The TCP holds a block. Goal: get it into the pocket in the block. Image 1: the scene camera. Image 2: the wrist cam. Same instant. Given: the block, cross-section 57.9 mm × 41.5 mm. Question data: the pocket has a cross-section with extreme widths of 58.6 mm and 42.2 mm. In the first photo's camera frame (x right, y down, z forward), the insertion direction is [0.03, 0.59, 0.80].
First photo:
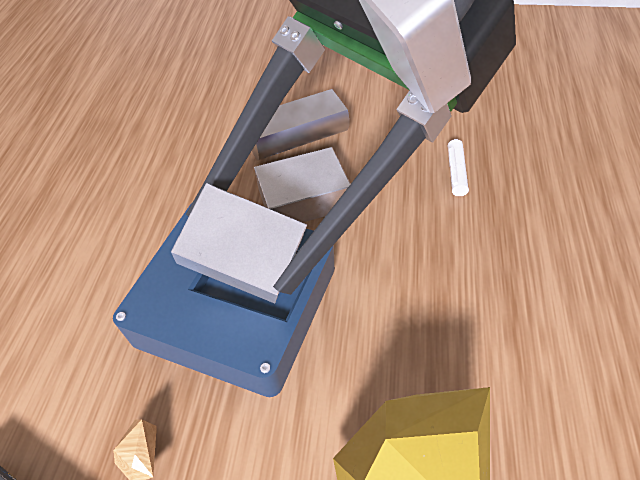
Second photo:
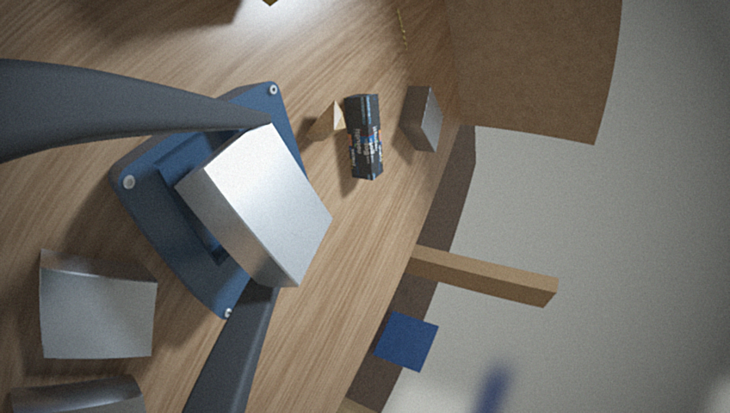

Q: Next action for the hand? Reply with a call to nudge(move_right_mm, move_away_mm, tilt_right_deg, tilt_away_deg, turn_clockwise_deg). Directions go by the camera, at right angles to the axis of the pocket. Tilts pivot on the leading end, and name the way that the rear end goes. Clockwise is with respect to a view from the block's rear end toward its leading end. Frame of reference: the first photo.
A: nudge(3.4, -5.1, -4, 22, 1)
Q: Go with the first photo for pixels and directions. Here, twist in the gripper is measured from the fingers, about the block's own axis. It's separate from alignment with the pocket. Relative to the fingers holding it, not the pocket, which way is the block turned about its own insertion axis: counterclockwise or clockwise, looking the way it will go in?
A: Counterclockwise
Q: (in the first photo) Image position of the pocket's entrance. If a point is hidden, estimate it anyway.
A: [253, 273]
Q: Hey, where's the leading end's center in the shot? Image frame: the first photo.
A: [241, 250]
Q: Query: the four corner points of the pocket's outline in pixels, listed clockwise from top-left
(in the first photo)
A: [226, 233], [313, 258], [285, 318], [192, 287]
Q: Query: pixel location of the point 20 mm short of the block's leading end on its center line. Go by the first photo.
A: [241, 239]
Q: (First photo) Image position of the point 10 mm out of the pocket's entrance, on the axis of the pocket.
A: [251, 263]
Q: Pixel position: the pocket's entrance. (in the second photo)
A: [221, 191]
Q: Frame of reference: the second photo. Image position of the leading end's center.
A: [244, 210]
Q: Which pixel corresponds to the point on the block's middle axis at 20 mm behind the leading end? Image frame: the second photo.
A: [273, 200]
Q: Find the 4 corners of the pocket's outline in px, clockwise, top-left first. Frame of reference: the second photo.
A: [158, 165], [230, 116], [270, 211], [219, 262]
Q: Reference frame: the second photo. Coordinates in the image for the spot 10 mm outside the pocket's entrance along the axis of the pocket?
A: [232, 194]
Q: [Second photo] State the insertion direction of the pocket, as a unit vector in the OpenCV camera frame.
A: [-0.86, -0.19, 0.48]
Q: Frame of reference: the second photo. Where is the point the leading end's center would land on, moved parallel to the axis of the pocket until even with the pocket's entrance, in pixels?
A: [224, 203]
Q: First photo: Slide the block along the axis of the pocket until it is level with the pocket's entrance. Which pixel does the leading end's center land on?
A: [246, 267]
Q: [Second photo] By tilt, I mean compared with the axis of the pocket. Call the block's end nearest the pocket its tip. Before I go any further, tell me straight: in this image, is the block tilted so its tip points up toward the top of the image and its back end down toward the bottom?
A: No
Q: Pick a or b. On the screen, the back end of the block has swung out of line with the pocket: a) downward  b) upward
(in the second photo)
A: b
